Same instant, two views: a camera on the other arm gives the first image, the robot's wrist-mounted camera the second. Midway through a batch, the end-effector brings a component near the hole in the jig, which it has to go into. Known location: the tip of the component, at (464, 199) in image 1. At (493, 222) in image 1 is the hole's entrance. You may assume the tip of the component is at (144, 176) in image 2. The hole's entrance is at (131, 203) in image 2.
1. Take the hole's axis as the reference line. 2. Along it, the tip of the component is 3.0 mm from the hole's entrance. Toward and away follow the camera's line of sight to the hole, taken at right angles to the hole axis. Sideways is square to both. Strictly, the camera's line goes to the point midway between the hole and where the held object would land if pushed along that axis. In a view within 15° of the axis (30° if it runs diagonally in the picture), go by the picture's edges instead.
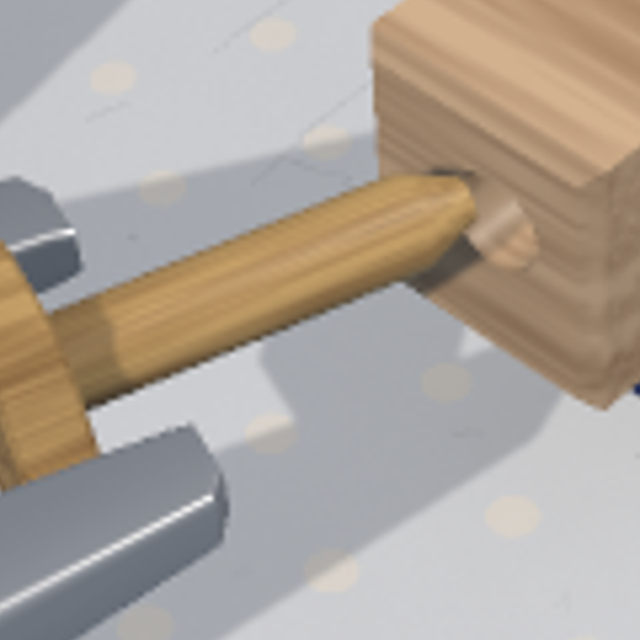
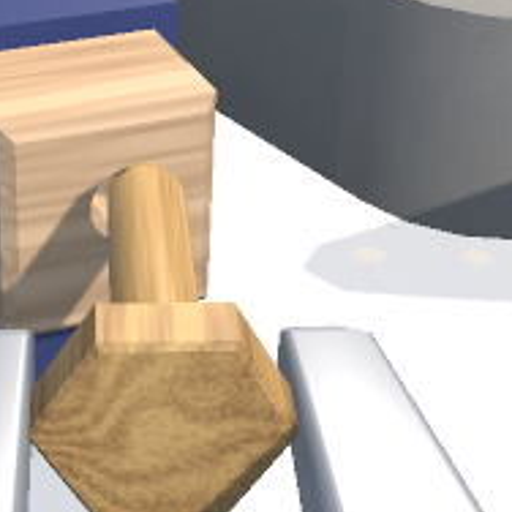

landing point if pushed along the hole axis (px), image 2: (133, 162)

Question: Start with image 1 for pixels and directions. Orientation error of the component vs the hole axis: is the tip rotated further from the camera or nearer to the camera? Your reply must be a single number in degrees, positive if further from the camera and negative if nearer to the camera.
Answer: -12

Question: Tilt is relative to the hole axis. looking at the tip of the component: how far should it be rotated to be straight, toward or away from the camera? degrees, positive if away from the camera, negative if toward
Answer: +12°

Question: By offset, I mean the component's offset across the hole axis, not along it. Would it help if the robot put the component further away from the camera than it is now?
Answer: Yes

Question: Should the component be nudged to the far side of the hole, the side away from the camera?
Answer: Yes
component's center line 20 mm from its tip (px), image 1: (205, 305)
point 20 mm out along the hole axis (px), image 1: (295, 377)

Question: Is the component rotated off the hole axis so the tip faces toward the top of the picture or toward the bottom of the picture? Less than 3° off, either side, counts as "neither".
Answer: down

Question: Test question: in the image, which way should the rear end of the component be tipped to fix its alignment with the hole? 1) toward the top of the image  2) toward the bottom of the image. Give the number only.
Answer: 2
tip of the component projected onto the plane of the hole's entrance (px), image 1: (493, 177)

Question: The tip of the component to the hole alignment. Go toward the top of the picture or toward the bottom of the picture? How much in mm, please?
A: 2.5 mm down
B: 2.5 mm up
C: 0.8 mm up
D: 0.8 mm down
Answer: A
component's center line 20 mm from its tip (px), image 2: (153, 300)
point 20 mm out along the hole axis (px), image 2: (214, 312)
